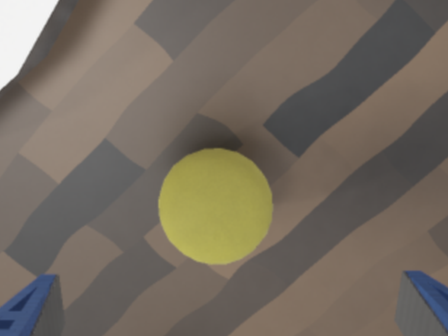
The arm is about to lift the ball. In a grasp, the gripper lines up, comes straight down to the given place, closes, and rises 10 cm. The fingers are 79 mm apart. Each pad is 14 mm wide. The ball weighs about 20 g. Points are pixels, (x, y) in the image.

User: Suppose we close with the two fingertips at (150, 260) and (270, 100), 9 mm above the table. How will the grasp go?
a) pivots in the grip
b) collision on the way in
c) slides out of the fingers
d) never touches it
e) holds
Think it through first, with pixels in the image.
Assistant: Way in: clear.
The fingers overlap it by 31 mm from their tips.
Width at the pads: 39 mm
Once gripped, the pads press on it head-on.
Weight: about 20 g
Center of mass: (215, 204), 4 mm horizontally from the middle of where it's gripped
The pads can hold that.
Answer: e
